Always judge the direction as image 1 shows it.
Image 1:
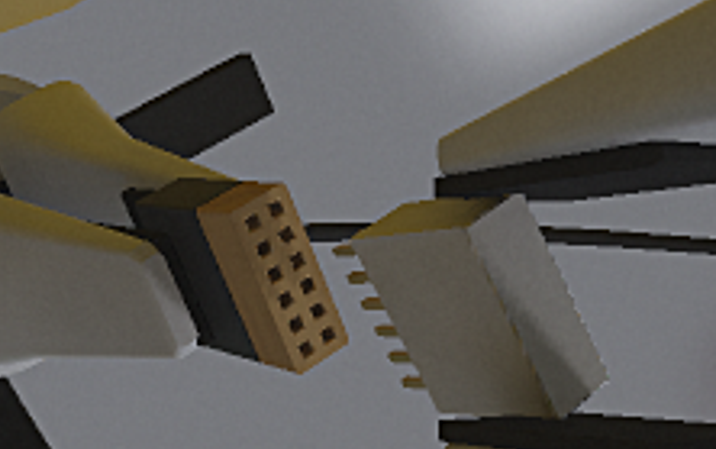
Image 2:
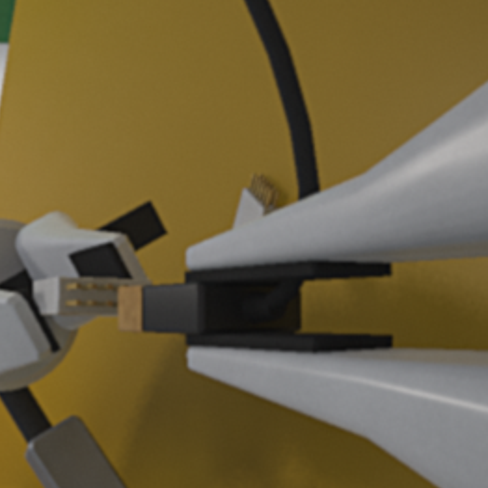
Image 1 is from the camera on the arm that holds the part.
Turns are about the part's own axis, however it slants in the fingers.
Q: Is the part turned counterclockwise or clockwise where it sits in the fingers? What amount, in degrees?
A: 30° counterclockwise
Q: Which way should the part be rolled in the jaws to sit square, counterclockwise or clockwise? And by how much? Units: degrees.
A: 30° clockwise
